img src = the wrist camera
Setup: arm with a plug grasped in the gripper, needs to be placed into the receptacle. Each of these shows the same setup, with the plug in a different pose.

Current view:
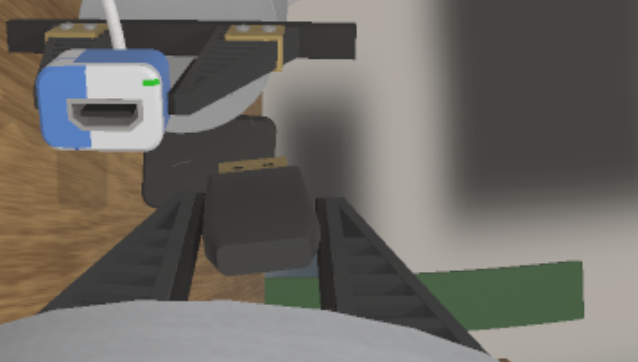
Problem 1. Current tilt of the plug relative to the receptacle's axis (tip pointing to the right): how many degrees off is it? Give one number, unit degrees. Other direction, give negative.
-2

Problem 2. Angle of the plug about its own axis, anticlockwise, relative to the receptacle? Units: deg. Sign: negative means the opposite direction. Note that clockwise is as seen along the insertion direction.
5

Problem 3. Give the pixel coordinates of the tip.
[253, 169]

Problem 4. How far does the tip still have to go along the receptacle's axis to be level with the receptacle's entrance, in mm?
4.3 mm

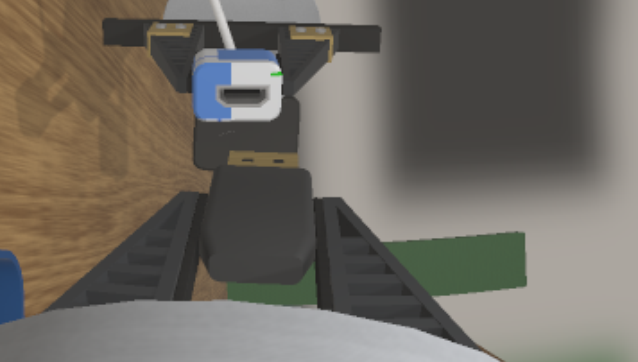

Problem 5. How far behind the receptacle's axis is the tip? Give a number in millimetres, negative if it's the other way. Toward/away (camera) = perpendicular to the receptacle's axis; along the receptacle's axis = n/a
-9.7

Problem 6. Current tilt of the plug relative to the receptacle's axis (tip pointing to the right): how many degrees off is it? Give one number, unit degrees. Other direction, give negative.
8

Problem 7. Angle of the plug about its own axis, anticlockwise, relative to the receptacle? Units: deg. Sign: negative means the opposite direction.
0

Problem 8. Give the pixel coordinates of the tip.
[263, 161]

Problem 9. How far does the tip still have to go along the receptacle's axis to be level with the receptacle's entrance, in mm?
67.9 mm

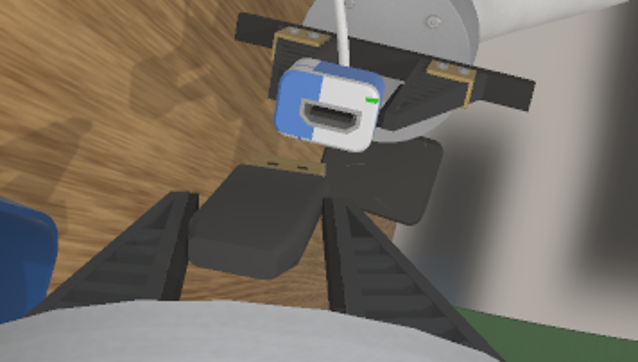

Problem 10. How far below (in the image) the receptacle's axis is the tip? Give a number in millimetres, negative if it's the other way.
-2.2

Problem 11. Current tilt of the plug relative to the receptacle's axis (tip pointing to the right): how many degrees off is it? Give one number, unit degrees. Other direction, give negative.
0

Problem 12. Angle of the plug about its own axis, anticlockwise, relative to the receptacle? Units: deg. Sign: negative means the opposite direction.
6

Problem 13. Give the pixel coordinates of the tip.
[292, 168]

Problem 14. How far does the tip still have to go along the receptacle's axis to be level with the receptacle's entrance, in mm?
42.4 mm

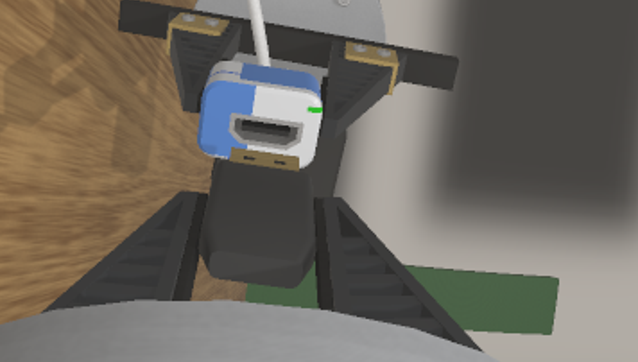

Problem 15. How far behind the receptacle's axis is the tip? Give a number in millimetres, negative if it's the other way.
-0.1

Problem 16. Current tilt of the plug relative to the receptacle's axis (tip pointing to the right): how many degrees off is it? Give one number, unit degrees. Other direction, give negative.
0

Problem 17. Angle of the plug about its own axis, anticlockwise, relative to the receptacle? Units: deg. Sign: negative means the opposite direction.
0

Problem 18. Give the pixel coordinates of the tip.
[263, 161]

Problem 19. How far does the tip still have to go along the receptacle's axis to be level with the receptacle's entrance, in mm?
14.9 mm

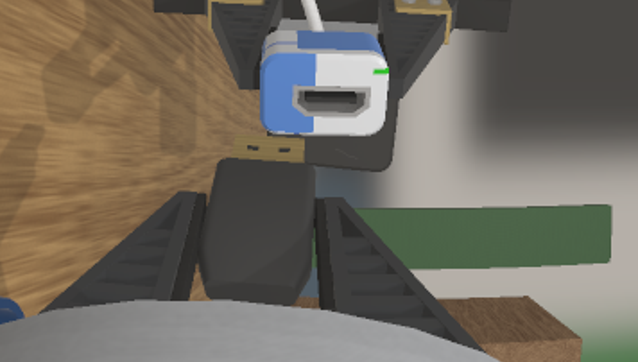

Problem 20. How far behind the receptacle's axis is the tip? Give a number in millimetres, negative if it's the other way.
4.4

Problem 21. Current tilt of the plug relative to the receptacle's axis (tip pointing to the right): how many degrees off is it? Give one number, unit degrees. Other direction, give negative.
4

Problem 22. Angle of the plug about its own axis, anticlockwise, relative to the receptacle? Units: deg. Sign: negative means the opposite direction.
-1

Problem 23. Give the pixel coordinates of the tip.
[270, 144]

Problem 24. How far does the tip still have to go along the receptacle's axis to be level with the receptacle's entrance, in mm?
10.0 mm
